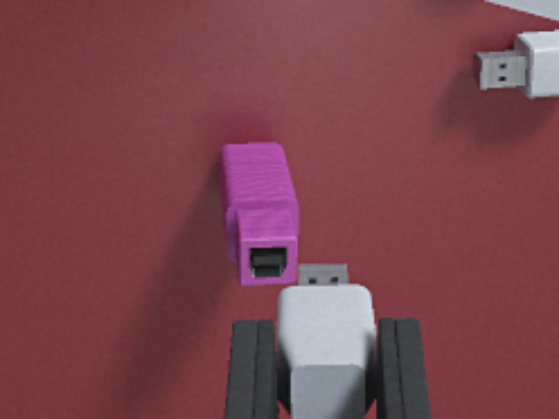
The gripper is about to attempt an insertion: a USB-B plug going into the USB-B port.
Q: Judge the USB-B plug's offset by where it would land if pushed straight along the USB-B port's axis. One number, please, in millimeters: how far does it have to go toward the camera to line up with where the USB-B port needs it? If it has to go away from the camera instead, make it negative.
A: -23 mm

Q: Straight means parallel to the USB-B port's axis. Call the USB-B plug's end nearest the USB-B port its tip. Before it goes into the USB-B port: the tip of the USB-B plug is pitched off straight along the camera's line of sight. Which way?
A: Away from the lens

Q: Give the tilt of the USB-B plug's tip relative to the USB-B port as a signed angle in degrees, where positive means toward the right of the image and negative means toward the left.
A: +6°

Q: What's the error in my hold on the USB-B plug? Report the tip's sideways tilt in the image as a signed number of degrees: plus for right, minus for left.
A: 6°

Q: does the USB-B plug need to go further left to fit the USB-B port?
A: yes
